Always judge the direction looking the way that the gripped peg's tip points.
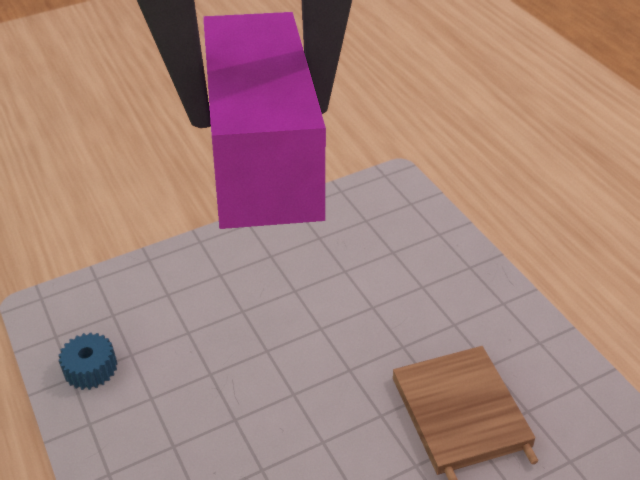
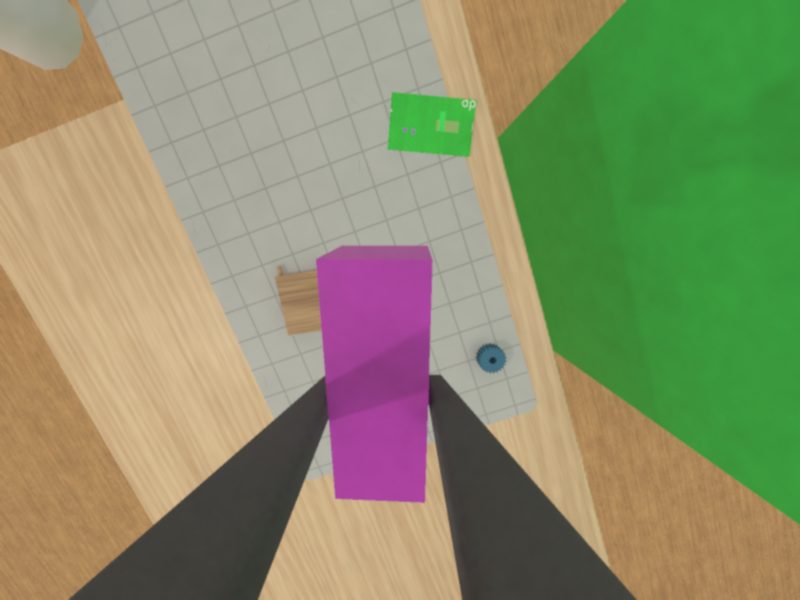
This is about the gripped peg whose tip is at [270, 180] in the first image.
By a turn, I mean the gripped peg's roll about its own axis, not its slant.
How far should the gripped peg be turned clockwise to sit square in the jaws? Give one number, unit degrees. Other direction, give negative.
+2.7
